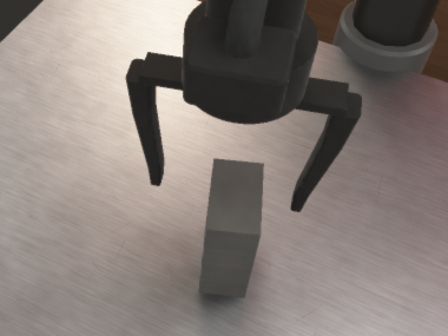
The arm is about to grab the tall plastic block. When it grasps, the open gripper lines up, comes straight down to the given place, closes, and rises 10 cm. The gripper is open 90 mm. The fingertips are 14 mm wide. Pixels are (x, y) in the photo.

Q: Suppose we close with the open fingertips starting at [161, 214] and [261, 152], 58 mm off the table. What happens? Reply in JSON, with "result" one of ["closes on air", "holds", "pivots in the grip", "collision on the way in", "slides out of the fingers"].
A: {"result": "slides out of the fingers"}
